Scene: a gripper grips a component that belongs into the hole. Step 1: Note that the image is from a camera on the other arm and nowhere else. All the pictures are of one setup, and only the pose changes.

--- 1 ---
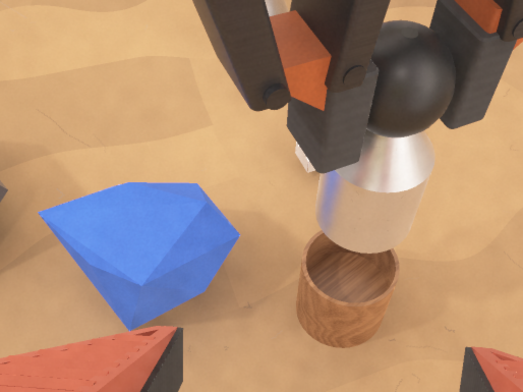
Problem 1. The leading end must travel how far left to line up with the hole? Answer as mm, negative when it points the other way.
0.0

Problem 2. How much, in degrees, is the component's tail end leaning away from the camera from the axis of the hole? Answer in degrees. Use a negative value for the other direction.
0
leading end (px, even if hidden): (363, 213)
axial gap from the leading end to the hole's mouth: 25.4 mm

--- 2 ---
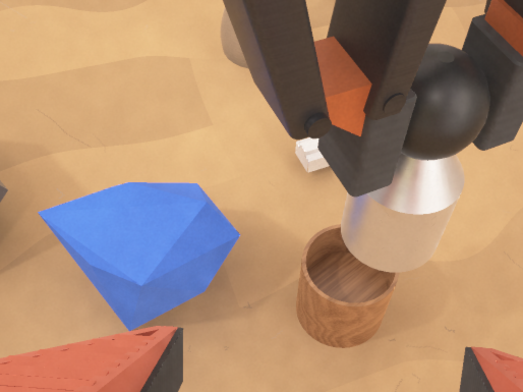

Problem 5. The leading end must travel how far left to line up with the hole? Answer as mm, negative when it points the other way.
8.1

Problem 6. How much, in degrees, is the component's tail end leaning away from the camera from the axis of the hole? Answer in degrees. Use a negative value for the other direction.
0
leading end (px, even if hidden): (389, 231)
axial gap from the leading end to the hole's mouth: 23.6 mm

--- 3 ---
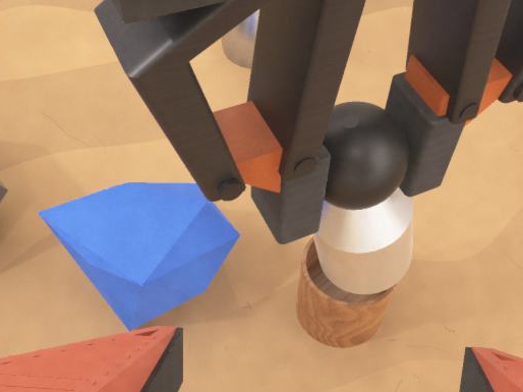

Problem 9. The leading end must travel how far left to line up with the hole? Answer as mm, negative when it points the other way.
3.3

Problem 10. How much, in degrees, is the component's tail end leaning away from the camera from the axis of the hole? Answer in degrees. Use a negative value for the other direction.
-9
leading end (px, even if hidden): (365, 252)
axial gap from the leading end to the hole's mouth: 11.6 mm

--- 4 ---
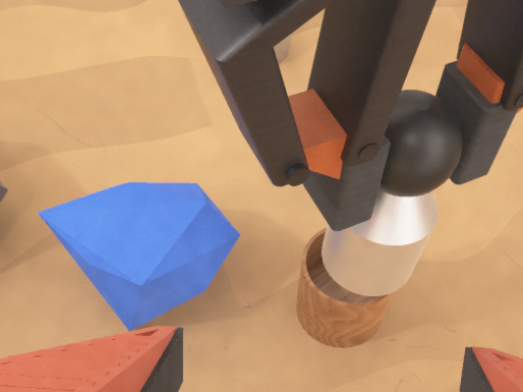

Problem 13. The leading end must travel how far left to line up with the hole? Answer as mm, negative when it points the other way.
4.2
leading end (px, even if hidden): (367, 256)
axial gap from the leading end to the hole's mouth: 11.5 mm

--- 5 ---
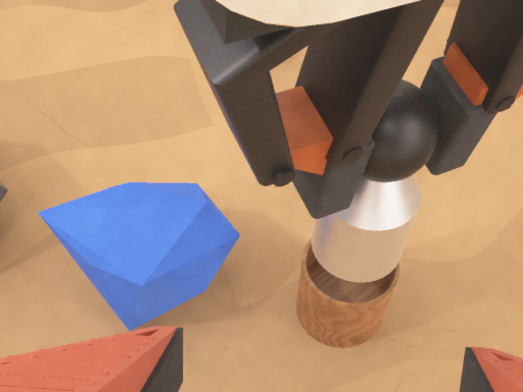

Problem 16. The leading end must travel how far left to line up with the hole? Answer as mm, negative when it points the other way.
0.2

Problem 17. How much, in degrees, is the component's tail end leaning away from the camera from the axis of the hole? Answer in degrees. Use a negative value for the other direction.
0
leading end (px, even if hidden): (356, 244)
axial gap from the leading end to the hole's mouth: 10.1 mm

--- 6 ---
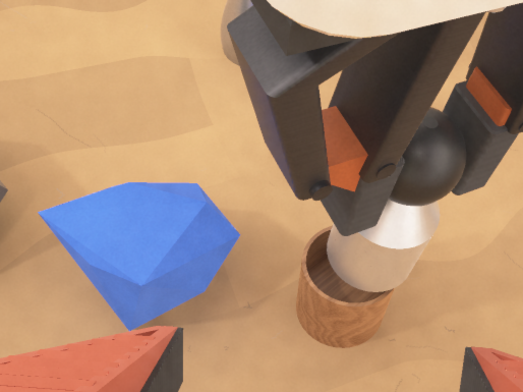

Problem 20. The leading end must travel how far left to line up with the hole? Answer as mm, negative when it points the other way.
4.8

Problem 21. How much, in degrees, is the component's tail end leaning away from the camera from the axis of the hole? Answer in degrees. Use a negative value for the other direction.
-2
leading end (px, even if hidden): (369, 253)
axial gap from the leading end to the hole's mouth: 3.9 mm

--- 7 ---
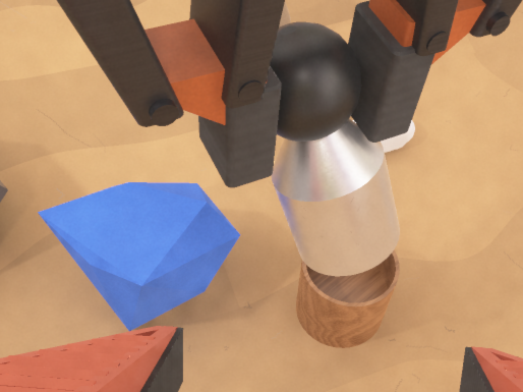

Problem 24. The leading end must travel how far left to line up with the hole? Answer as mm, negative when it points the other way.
-2.3

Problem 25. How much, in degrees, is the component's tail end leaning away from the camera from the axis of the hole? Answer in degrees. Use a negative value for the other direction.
6
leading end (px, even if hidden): (348, 238)
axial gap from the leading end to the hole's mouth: 28.6 mm

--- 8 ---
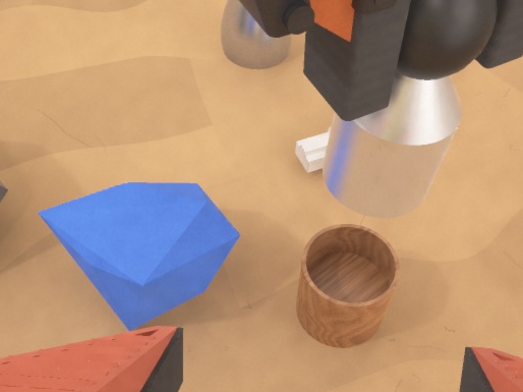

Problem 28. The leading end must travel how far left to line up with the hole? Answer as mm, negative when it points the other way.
0.5
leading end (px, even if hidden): (375, 176)
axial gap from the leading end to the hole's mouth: 43.7 mm
